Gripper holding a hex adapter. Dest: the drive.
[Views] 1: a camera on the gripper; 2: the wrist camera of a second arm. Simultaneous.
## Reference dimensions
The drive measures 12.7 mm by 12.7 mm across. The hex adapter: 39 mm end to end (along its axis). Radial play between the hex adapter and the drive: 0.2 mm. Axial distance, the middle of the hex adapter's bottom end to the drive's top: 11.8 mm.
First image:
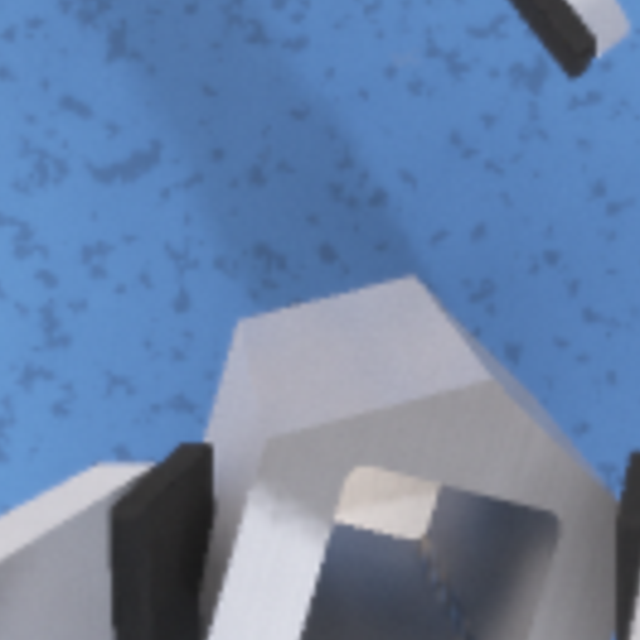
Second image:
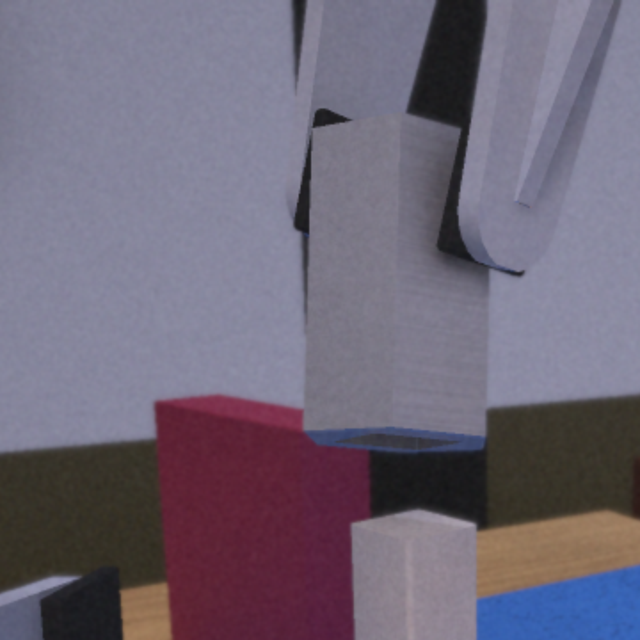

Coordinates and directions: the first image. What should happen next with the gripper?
Swing the hex adapter's tail end 10.3° left and 13.2° toward the top of the picture, pivoting on its leading end. Turn it 12.2° counterclockwise, as seen from its tail end. Shift the hex adapter 3 mm toward the bottom of the picture. Then push it straight on.

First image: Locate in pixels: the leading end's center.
(364, 442)

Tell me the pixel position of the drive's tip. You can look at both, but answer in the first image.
(376, 475)

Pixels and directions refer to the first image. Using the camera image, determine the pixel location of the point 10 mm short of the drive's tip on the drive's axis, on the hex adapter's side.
(366, 477)

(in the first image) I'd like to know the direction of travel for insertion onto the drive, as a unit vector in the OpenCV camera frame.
[-0.04, 0.04, 1.00]

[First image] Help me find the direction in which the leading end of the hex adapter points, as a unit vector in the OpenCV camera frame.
[-0.22, -0.20, 0.96]

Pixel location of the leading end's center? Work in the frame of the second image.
(397, 442)

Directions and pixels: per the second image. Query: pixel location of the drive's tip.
(413, 524)

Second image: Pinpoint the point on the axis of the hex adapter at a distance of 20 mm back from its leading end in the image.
(401, 293)

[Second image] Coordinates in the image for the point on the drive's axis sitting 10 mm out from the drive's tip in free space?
(412, 452)

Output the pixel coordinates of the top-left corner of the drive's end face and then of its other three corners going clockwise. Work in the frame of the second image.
(348, 523), (419, 509), (479, 524), (407, 541)

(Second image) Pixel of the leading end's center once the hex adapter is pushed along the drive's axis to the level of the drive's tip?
(399, 527)

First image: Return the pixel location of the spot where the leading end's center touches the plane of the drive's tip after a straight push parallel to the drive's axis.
(376, 442)
